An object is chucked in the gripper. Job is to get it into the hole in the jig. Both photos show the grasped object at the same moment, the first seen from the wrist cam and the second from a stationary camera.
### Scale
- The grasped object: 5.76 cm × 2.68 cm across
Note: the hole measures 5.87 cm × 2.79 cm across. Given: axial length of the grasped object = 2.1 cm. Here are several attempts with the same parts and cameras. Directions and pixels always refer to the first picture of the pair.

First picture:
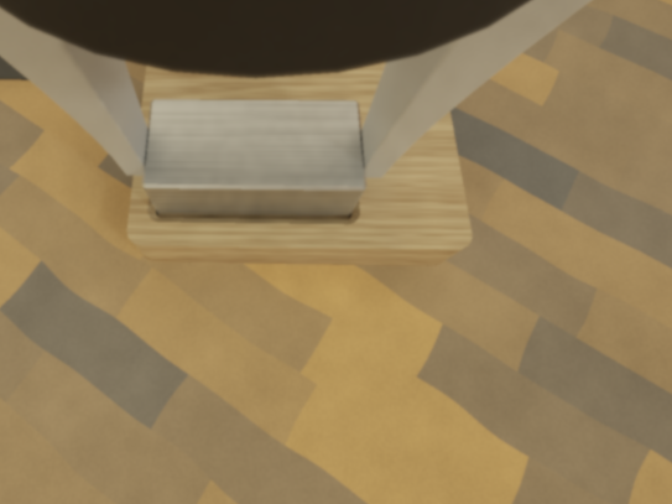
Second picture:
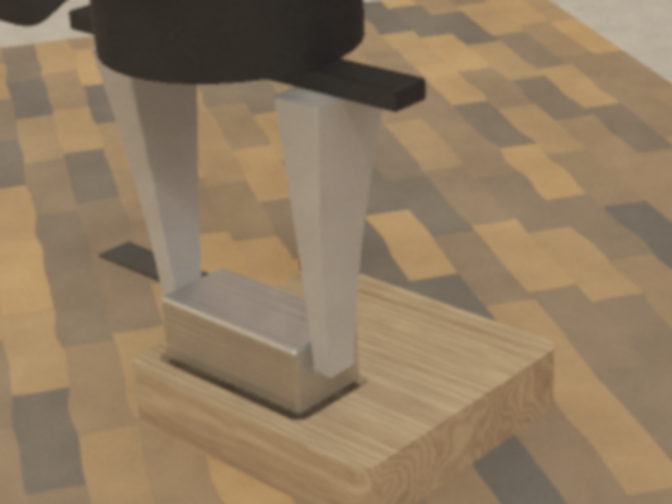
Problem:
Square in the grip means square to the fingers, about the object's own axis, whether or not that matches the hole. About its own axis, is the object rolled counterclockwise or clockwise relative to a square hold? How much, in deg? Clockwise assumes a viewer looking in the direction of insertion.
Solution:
0°
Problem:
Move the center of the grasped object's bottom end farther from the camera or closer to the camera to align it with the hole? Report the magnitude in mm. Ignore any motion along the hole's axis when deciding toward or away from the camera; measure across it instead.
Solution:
0.0 mm
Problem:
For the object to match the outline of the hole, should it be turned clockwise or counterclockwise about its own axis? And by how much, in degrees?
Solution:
0°
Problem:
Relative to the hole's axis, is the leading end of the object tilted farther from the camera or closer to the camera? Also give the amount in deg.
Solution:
0°

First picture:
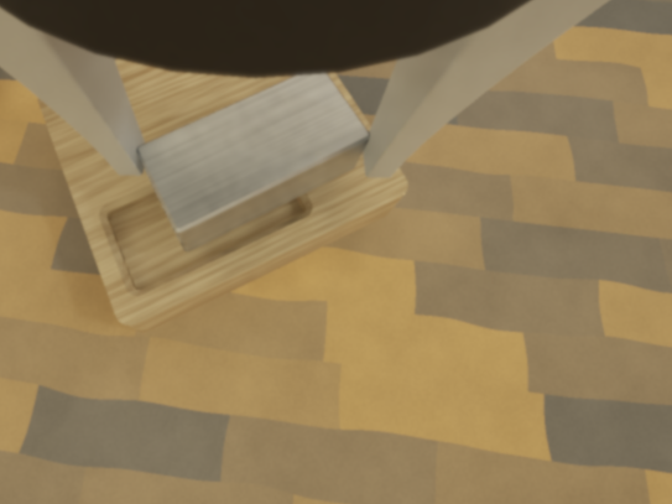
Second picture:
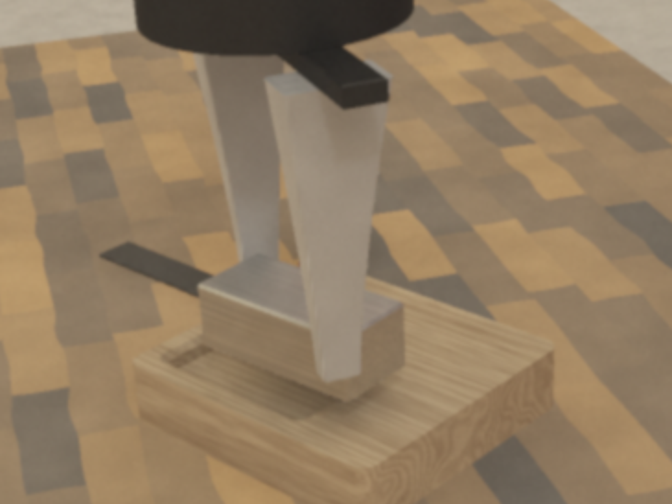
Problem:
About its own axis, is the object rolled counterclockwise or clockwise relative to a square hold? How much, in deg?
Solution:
29° counterclockwise
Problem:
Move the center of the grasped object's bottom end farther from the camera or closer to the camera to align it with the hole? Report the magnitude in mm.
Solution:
6.9 mm closer
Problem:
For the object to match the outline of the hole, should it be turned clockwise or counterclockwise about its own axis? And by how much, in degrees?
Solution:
2° clockwise
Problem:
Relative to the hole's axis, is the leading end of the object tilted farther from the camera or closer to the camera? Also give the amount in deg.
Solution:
0°

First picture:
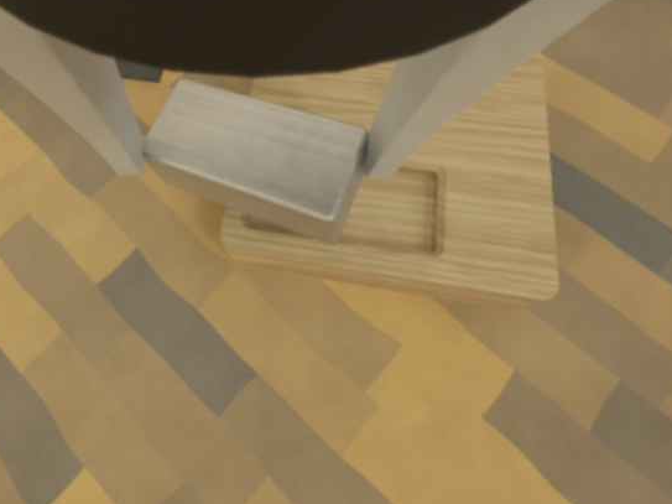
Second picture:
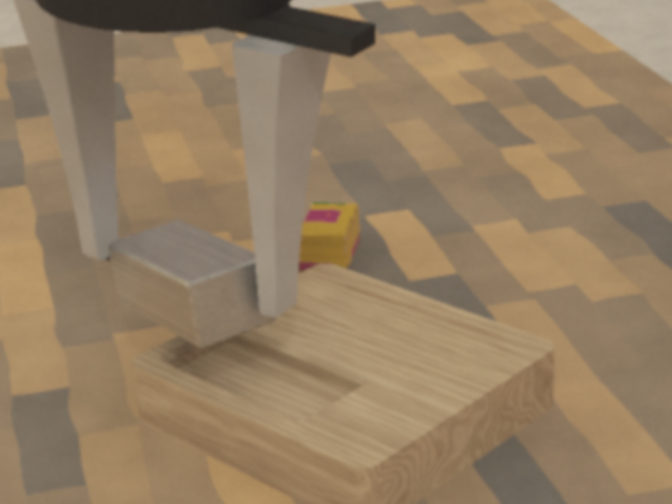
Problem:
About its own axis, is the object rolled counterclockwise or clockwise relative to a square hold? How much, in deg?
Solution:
24° clockwise
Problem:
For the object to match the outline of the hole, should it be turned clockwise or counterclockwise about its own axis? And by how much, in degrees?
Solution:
14° counterclockwise
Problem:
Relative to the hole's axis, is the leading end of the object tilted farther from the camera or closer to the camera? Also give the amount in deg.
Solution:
1° closer

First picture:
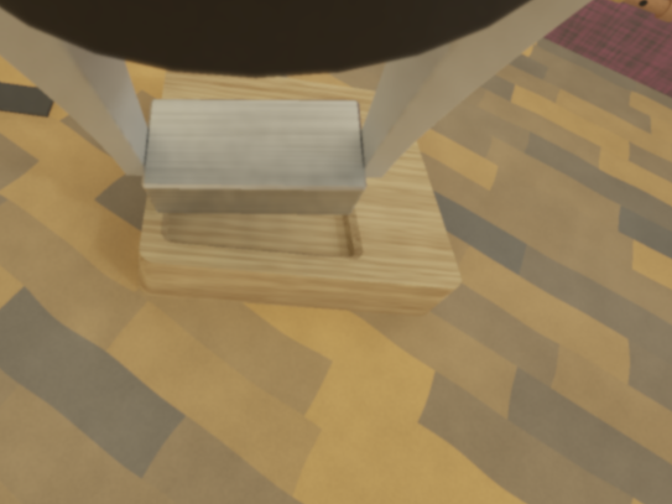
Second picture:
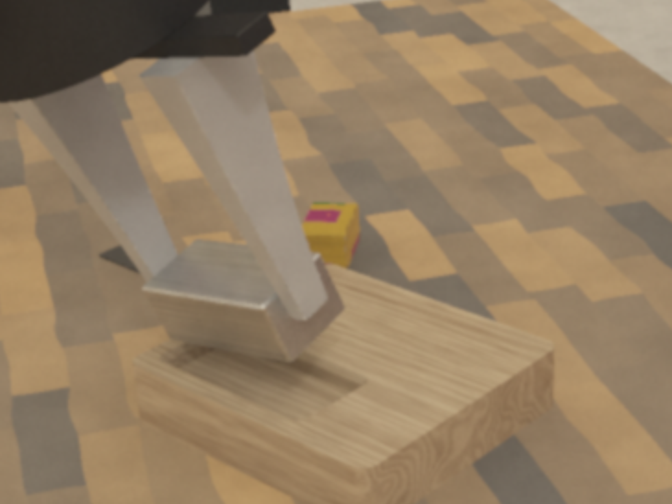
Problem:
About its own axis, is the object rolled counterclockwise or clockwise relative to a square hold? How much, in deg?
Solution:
0°
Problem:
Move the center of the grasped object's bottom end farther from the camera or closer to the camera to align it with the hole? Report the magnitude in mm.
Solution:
2.4 mm closer
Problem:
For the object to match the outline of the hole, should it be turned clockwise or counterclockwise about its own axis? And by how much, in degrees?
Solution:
0°
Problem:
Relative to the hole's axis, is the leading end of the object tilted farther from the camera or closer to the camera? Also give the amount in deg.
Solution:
19° farther

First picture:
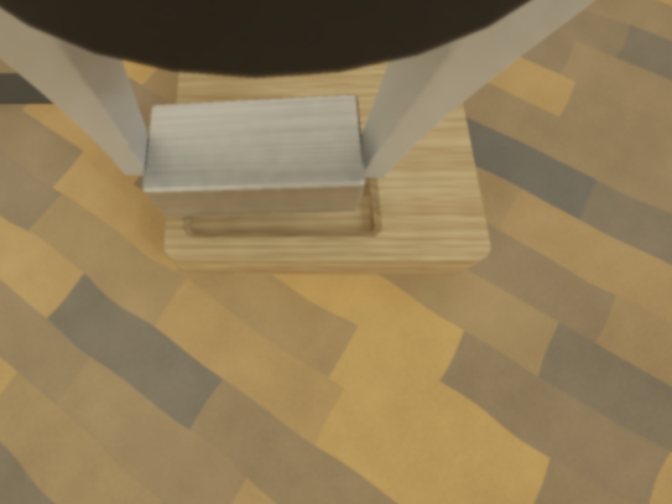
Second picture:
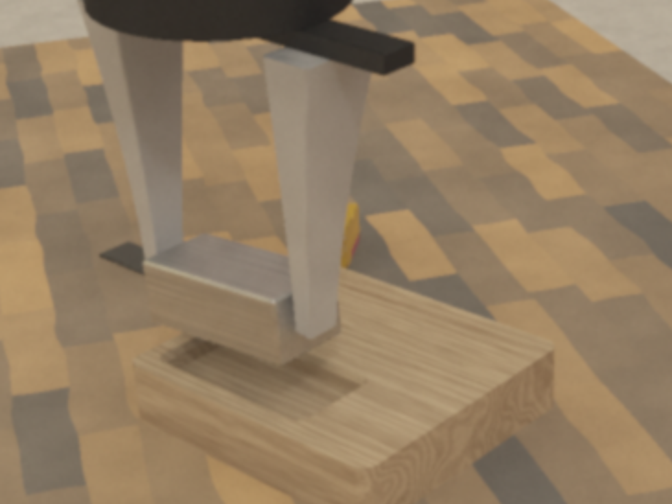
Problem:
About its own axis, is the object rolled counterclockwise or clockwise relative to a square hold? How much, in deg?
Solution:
0°
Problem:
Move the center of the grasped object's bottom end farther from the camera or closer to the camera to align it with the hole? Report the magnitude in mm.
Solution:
0.9 mm closer
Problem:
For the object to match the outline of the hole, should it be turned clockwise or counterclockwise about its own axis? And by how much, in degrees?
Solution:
0°
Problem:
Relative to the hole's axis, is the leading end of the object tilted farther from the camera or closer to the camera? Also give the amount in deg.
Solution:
0°
